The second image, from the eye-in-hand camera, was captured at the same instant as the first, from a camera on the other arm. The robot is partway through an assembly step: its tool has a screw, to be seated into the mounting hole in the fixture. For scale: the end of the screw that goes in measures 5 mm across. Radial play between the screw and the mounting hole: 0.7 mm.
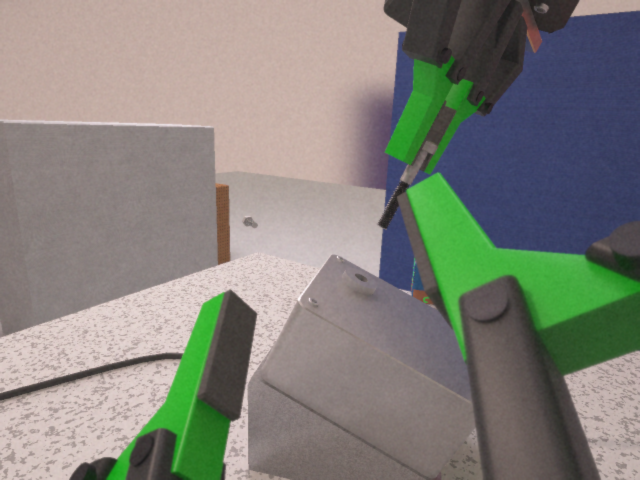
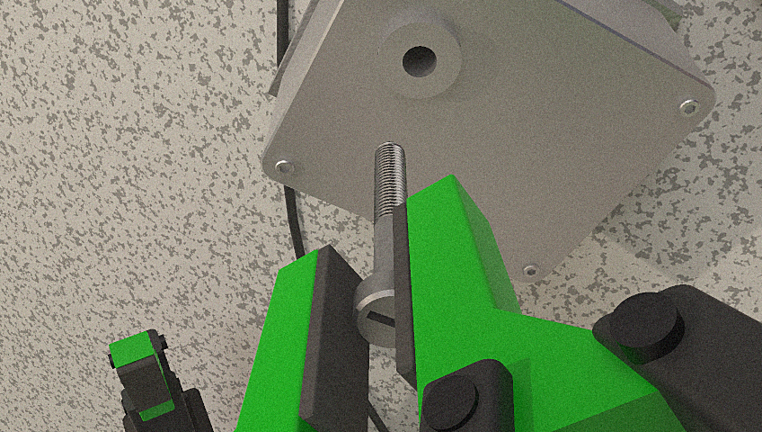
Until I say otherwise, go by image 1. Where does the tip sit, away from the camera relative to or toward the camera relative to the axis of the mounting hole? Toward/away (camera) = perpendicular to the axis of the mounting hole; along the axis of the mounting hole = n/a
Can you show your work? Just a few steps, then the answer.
Image 1: tip at (381, 226), mounting hole at (361, 277)
Image 2: tip at (389, 154), mounting hole at (419, 62)
Let g be the gap along the axis, d the offset away from image 1's camera, and s the offset to the right in image 1
s ≈ -3.2 mm
In image 1 it looks 22.2 mm out along the axis: 0.93 g + 0.36 d = 22.2
In image 2 it looks 14.2 mm out along the axis: 0.47 g - 0.73 d + 0.5 s = 14.2
Solving: g = 25.8 mm, d = -5.0 mm
=> toward

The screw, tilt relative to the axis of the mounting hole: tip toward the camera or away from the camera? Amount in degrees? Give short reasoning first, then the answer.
If it were straight, the screw would be seen about 76° from end-on
It's seen about 81° from end-on
Its tail end leans 81 - 76 = 5° away from the camera, so its tip points toward the camera
=> toward, 5 deg

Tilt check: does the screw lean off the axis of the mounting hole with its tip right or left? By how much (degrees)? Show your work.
Tip at (381, 226)
30 mm back along its center line: (417, 159)
If it were straight, that would be at (419, 160)
The difference has a component of 2.0 px left
At about 2.59 px/mm, that's 2.0 / 2.59 = 0.8 mm
Its tail end leans asin(0.8 / 30) = 2° that way, so its tip points right
=> right, 2 deg
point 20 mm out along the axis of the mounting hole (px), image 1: (383, 239)
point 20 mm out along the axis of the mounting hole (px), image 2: (422, 120)
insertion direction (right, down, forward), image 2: [0.02, -0.65, 0.76]
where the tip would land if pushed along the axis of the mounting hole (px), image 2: (391, 75)
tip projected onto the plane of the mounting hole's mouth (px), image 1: (352, 277)

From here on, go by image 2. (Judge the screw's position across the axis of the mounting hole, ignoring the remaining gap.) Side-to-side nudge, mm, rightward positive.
5.4 mm

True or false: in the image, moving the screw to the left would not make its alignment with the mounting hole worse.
False
